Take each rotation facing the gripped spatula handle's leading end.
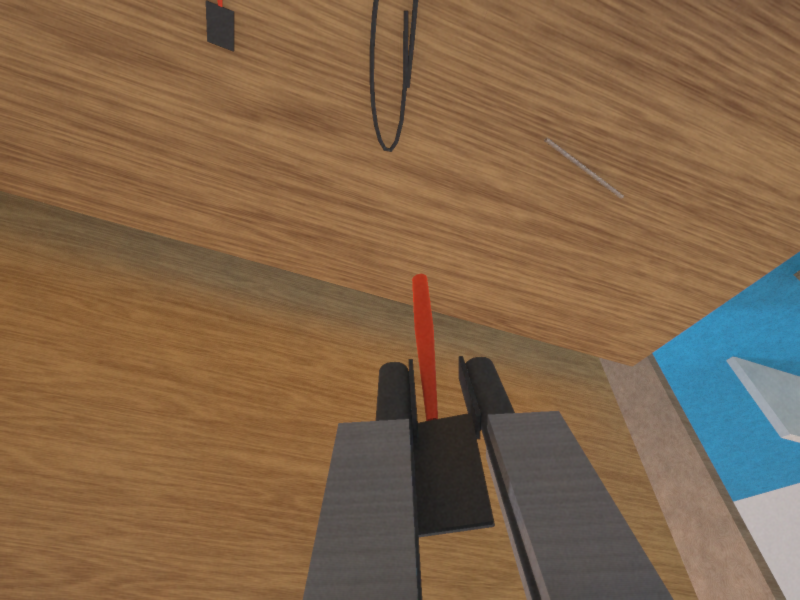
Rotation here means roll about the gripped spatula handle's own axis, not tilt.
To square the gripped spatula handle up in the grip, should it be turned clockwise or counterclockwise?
counterclockwise
